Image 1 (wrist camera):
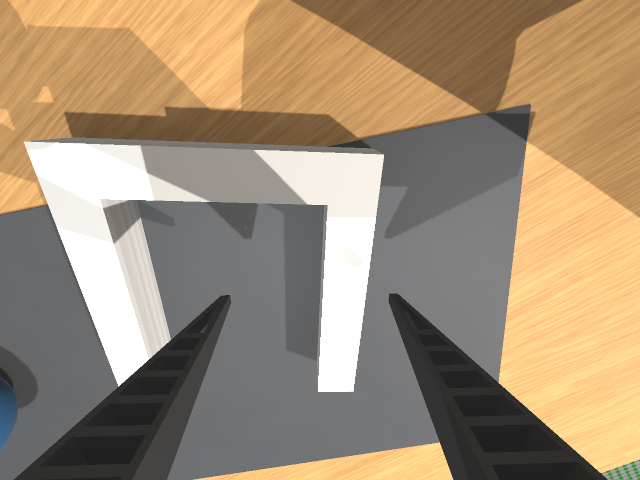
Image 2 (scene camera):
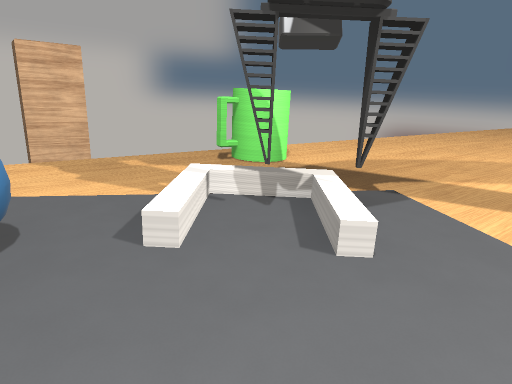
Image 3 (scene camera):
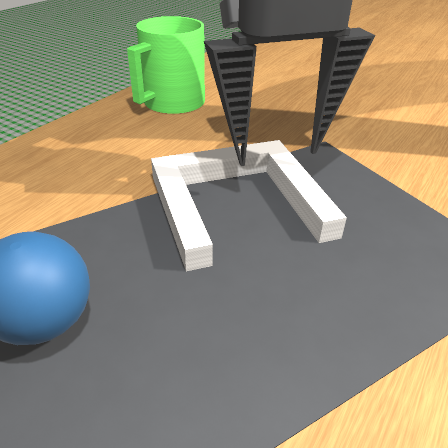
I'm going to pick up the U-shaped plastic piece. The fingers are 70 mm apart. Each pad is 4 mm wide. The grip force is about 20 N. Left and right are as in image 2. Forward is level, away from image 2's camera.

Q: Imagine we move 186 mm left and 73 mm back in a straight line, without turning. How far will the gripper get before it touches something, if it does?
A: About 175 mm
